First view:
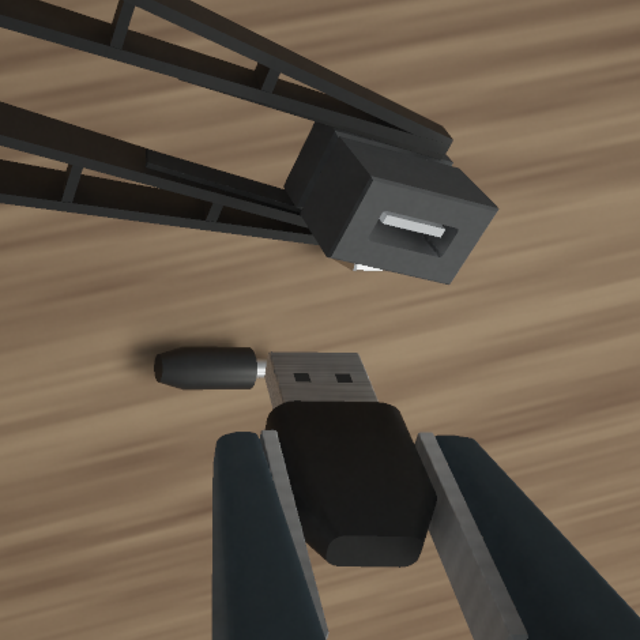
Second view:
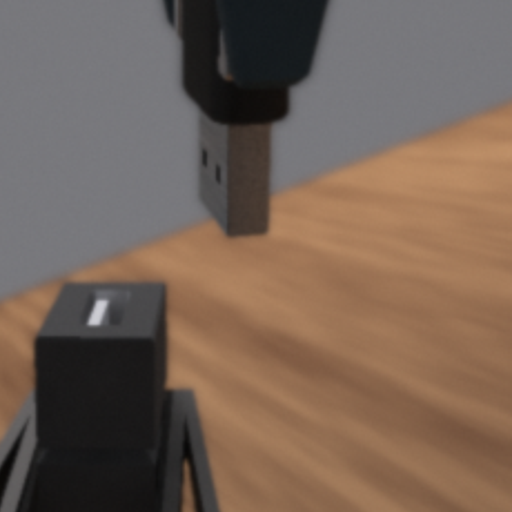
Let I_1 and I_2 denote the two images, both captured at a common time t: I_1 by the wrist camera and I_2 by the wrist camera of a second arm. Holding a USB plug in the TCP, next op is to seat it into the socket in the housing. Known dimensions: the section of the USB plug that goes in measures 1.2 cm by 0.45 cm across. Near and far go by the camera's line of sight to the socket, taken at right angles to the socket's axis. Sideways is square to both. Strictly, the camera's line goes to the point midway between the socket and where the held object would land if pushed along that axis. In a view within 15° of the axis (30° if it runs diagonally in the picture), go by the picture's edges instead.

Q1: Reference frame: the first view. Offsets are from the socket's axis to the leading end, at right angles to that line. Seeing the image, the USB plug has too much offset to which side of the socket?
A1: The left
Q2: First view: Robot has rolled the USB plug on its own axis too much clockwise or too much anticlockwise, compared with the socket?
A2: anticlockwise
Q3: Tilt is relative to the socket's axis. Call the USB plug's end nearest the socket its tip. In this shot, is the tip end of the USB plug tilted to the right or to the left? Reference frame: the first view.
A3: It's tilted to the right.
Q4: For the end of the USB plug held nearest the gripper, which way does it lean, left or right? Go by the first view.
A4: left
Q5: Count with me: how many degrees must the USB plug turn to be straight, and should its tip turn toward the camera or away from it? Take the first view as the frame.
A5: 5 degrees, toward the camera.
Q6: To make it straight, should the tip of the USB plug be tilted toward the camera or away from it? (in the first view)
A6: The tip should be tilted 5° toward the camera.
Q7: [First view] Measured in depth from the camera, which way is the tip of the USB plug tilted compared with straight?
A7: Away from the camera
